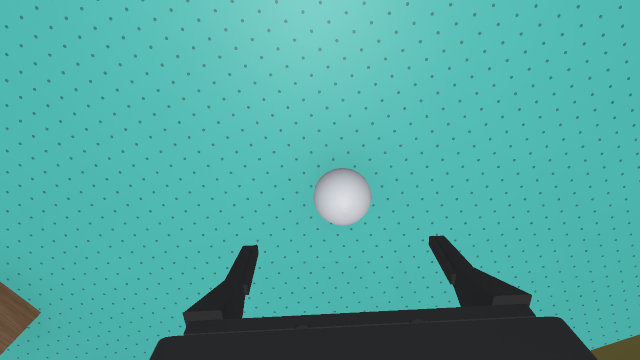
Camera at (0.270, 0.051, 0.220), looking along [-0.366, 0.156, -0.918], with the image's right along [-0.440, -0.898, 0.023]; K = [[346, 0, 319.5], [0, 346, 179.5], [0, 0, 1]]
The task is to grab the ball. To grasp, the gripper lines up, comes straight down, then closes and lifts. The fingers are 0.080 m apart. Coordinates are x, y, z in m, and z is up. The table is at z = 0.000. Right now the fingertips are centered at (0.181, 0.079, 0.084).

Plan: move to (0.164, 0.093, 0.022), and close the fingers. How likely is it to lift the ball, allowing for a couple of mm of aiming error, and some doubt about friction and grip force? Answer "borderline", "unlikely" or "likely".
unlikely

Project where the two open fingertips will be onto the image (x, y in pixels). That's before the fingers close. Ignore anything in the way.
(266, 222) and (387, 216)

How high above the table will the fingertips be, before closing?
0.022 m
